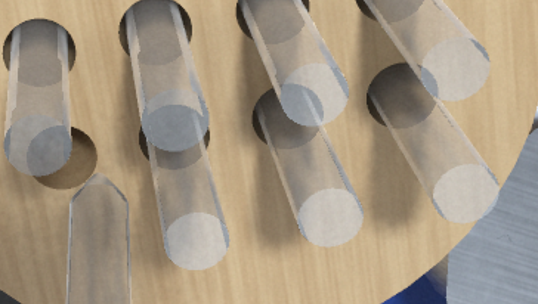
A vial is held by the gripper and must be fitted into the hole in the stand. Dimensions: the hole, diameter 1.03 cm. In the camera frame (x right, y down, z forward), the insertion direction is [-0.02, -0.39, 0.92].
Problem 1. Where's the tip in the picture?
(99, 178)

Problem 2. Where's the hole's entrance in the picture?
(61, 157)

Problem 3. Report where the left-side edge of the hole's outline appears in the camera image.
(26, 159)

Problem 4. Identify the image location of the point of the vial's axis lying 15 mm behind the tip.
(99, 243)

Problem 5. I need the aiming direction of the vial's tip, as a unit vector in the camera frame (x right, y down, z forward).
[0.02, -0.51, 0.86]

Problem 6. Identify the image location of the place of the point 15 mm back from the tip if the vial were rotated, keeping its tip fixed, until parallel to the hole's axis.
(103, 229)

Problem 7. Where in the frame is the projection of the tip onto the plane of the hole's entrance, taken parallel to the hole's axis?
(97, 153)

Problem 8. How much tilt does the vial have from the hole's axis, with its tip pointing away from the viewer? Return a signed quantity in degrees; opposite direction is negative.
-8

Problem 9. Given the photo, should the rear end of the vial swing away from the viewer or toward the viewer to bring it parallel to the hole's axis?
toward

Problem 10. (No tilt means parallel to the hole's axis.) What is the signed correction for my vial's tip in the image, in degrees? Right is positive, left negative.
-2°

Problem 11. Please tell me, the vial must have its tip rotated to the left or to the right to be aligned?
To the left.

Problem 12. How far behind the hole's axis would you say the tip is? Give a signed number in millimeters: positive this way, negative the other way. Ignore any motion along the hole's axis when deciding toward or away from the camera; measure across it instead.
-0.4

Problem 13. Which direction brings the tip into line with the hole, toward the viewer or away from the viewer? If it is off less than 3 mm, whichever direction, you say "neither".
neither
